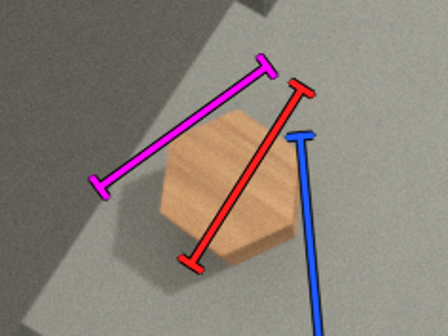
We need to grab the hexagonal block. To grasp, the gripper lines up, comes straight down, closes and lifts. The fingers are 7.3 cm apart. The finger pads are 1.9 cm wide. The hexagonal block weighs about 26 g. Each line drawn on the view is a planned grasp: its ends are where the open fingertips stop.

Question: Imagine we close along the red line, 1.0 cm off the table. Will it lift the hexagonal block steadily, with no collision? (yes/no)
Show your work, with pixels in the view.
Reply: Open fingertips: [191, 264] and [301, 88]
Way in: clear.
The fingers overlap it by 1.9 cm from their tips.
Width at the pads: 4.1 cm
Once gripped, the pads press on it head-on.
Weight: about 26 g
Center of mass: [235, 190], 0.1 cm horizontally from the middle of where it's gripped
The pads can hold that.
Answer: yes
